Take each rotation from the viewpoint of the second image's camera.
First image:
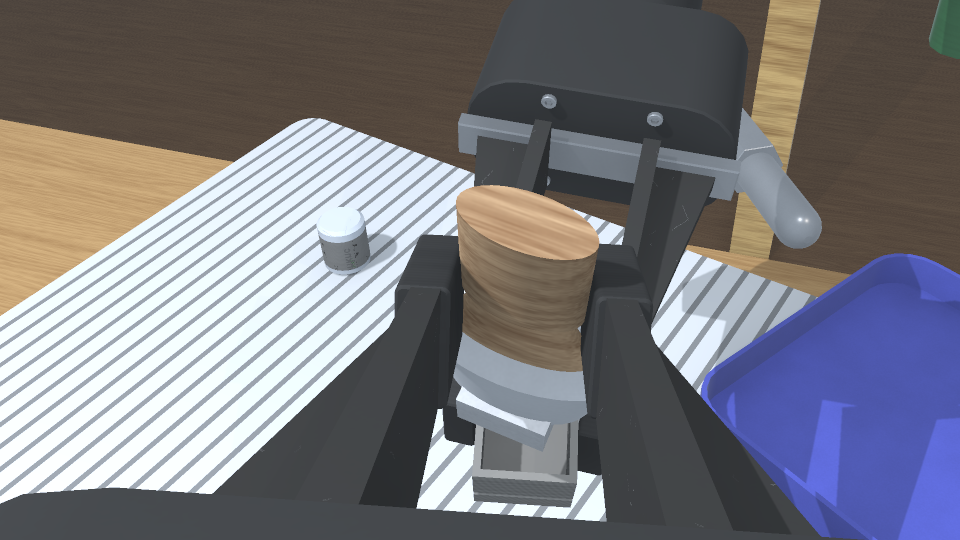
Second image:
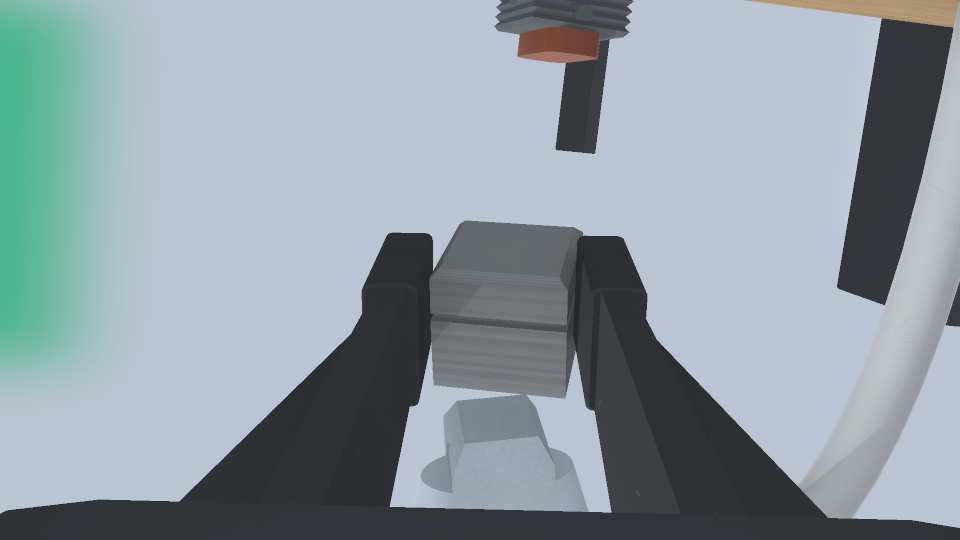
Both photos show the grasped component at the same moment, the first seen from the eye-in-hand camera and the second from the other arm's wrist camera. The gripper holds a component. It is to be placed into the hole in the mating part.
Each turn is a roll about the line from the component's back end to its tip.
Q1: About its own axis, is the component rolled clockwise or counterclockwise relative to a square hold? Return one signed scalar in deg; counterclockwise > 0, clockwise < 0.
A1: 19
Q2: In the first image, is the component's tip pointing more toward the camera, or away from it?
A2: away
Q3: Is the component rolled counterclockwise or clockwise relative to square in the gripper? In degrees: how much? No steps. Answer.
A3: counterclockwise, 19°
